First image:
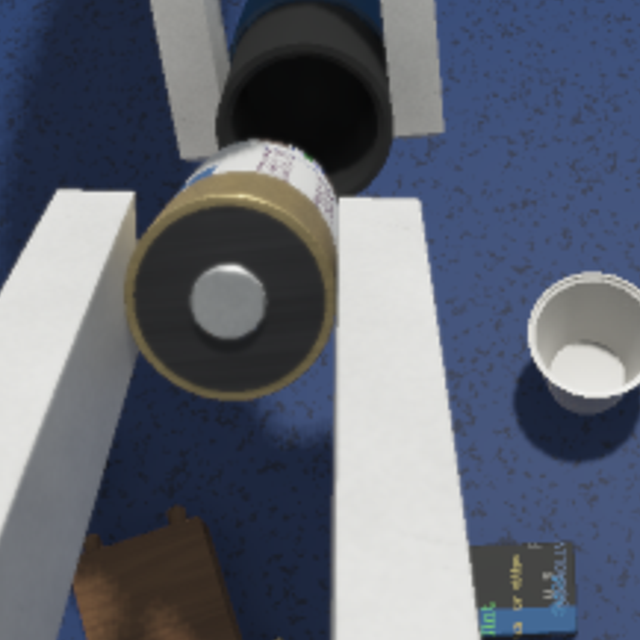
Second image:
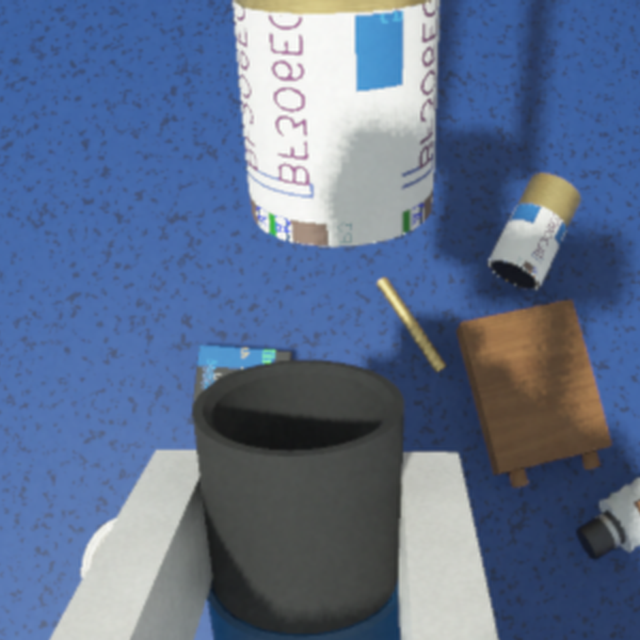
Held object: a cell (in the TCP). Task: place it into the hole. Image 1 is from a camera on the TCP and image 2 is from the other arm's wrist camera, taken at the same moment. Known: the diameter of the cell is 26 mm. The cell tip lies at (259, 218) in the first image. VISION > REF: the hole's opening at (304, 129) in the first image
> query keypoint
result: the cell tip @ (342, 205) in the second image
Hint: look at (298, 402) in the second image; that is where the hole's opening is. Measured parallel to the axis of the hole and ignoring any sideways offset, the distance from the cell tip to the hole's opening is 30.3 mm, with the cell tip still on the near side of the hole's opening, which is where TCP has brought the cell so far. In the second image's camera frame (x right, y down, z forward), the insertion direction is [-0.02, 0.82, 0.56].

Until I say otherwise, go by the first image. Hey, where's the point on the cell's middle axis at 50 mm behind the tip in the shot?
(228, 301)

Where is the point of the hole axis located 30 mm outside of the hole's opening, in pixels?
(298, 192)

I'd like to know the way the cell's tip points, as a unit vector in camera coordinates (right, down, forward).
[0.00, -0.25, 0.97]

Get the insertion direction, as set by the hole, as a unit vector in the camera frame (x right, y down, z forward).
[0.00, -0.46, 0.89]

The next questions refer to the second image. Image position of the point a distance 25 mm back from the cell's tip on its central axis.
(337, 40)

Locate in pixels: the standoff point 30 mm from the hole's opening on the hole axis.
(292, 213)

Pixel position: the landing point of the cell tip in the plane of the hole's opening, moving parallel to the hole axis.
(342, 391)

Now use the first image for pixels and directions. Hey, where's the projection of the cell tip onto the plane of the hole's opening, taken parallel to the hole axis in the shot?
(270, 152)

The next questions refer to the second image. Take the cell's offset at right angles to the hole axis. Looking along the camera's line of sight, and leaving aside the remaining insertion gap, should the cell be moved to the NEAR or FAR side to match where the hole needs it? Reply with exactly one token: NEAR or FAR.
NEAR

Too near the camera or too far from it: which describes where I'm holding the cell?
Too far from it.

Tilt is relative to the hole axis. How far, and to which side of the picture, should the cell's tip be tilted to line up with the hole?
2° to the left

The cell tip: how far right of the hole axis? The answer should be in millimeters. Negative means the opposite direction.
7

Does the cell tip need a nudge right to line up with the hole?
no

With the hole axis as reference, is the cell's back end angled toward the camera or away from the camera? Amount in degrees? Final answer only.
toward, 13 degrees

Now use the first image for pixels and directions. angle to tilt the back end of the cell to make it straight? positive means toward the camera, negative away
-13°
